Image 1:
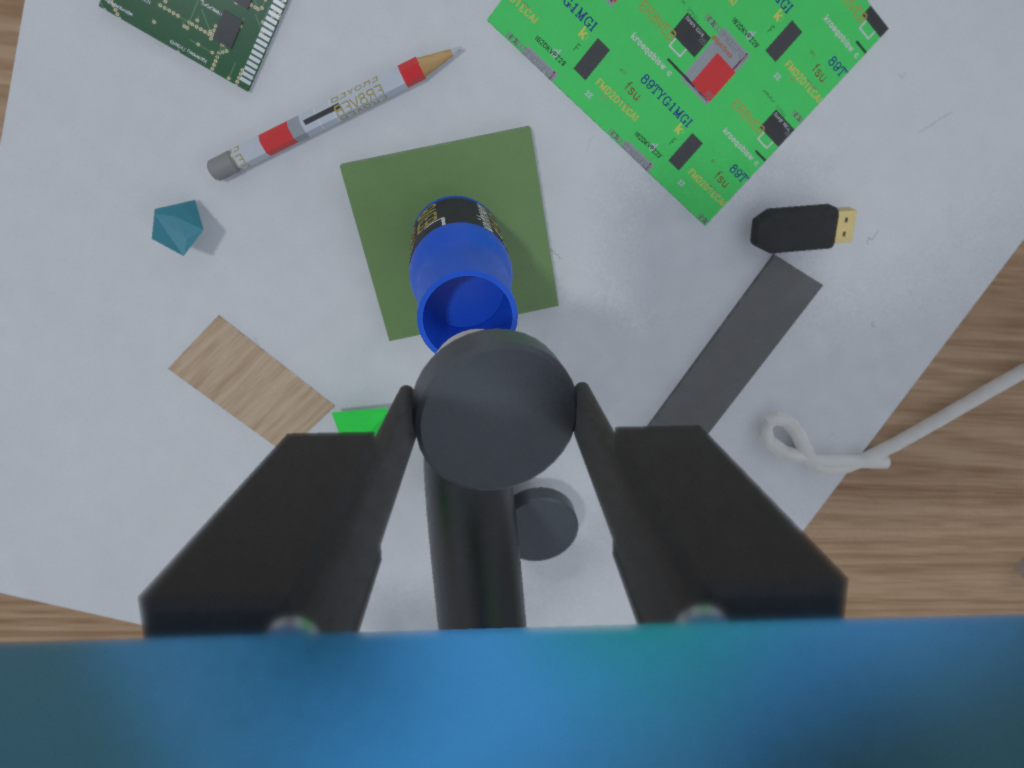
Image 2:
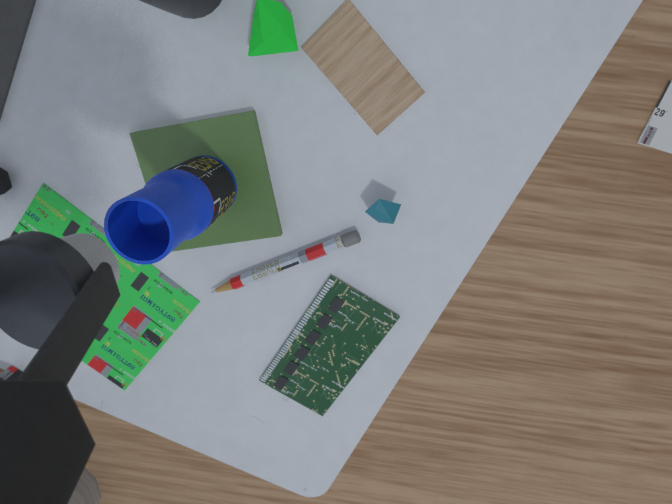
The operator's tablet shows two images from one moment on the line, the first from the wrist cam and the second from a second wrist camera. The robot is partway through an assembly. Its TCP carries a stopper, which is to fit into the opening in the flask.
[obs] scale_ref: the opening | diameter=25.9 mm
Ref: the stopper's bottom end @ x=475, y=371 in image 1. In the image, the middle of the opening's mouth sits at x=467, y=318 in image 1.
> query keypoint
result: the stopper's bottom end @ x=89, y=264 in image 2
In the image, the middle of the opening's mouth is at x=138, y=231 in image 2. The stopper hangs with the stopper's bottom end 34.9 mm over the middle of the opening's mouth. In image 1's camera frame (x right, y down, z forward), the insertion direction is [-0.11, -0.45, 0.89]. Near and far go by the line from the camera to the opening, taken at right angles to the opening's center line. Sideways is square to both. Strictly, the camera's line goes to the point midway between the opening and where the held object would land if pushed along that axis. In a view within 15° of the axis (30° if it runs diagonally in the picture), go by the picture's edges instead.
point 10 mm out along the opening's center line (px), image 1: x=469, y=332
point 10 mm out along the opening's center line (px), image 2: x=126, y=239
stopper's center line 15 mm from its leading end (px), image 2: x=56, y=283
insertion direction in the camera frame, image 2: [0.08, -0.35, 0.93]
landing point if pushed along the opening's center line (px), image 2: x=138, y=231
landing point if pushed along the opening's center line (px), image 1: x=467, y=318

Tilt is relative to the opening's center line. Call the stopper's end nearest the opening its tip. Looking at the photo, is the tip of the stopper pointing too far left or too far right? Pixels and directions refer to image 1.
It's pointing too far left.

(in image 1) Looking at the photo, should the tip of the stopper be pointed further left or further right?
It should be pointed further right.
